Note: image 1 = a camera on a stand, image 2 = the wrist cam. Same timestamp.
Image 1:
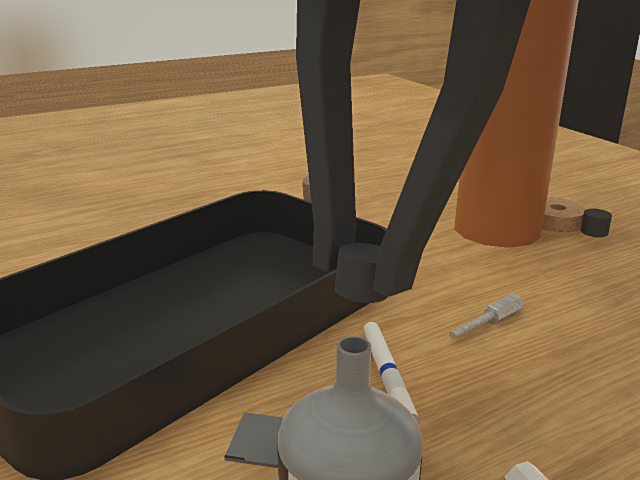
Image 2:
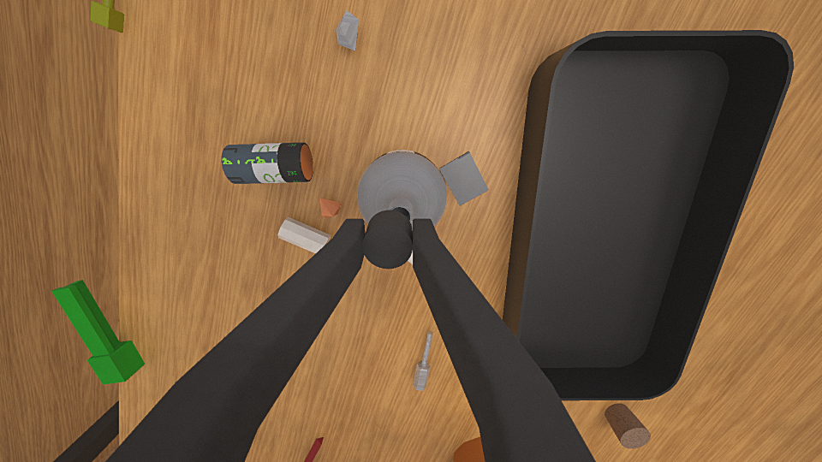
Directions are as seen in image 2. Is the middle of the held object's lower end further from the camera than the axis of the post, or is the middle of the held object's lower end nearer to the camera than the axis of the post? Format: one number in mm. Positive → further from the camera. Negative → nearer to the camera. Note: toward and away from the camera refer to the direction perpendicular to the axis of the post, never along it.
-0.7

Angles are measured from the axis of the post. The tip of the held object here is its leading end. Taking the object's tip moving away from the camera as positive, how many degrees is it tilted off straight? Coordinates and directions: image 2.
-6.3°

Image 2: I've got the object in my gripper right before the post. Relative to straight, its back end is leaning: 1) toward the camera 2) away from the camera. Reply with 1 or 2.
2
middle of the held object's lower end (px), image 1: (361, 291)
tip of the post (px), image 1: (354, 345)
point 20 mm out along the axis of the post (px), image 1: (356, 300)
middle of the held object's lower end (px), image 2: (390, 230)
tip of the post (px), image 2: (399, 217)
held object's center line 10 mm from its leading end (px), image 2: (388, 241)
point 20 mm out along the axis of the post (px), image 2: (398, 229)
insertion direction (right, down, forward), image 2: [0.00, -0.33, 0.94]
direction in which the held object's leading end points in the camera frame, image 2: [0.00, -0.43, 0.90]
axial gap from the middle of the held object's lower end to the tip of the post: 25.4 mm
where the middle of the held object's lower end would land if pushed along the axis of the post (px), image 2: (393, 215)
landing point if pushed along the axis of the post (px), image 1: (359, 349)
